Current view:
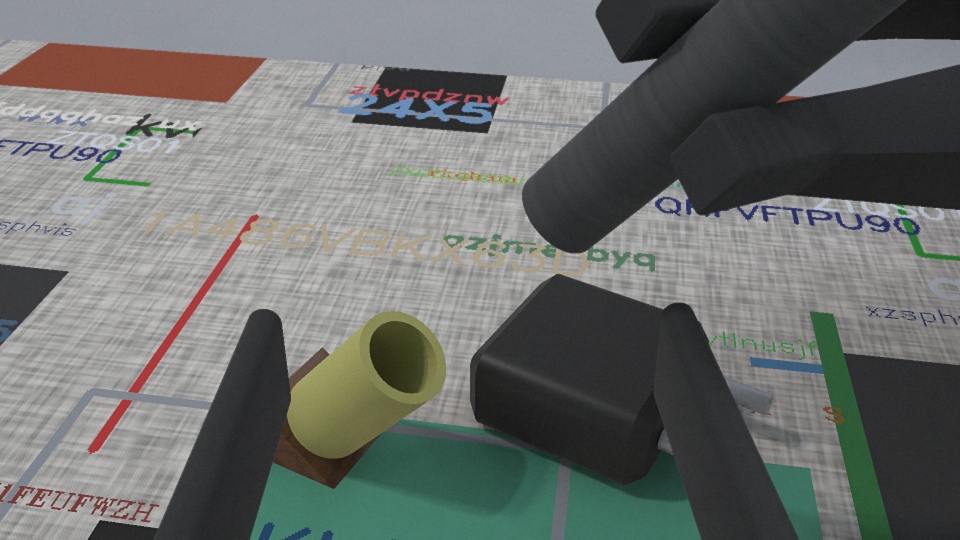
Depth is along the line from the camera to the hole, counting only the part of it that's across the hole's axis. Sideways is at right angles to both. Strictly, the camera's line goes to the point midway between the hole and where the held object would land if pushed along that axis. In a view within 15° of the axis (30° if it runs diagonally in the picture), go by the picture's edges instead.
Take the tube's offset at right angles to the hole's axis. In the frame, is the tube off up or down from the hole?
up
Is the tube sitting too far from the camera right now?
Yes
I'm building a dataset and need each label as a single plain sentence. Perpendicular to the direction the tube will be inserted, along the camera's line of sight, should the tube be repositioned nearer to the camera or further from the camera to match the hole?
It should be repositioned nearer to the camera.
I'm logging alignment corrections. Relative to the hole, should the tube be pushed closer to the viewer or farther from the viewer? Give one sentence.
It should be pushed closer to the viewer.
